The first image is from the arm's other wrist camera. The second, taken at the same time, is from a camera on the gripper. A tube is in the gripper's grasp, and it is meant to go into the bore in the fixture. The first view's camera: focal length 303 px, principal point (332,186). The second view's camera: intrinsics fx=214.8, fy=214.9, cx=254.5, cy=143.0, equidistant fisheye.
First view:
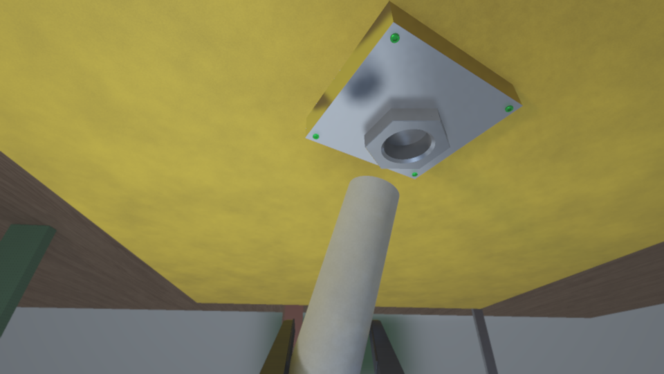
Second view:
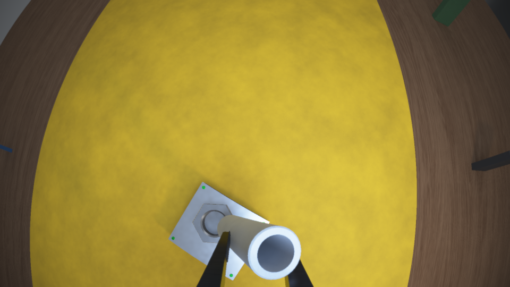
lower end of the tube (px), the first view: (373,191)
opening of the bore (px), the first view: (407,147)
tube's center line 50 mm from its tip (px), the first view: (351,270)
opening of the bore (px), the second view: (214,223)
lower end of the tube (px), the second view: (231,228)
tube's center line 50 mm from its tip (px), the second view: (242,235)
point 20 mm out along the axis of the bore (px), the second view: (210,225)
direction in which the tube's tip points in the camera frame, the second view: [-0.30, 0.27, 0.92]
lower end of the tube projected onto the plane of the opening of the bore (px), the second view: (234,225)
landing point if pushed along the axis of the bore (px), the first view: (369,146)

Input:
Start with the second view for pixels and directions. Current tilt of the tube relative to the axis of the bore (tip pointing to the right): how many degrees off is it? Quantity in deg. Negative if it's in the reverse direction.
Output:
-17

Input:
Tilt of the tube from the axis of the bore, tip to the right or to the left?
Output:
left

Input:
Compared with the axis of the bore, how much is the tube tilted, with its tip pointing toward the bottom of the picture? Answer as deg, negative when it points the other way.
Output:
0

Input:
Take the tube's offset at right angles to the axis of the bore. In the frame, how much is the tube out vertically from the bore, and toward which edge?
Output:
1.5 mm, toward the bottom edge

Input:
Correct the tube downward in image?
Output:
No
